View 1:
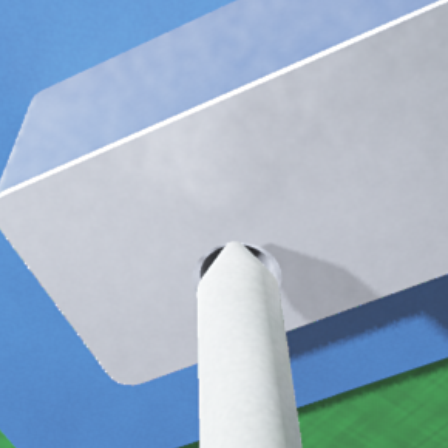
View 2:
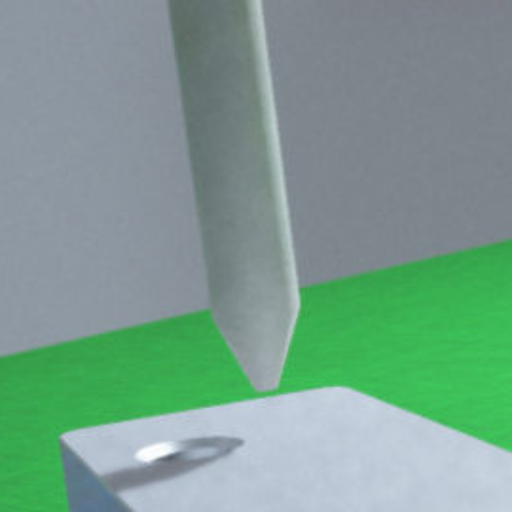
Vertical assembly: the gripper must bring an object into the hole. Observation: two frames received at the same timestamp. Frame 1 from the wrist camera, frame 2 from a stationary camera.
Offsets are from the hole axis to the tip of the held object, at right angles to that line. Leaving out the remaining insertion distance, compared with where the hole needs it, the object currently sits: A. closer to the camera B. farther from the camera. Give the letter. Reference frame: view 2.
A
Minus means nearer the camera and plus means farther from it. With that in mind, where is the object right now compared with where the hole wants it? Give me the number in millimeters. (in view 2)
-2 mm
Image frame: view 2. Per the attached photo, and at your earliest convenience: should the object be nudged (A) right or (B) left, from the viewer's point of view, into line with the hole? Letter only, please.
B
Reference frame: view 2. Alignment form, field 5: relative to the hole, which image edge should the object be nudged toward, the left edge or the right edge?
Left edge
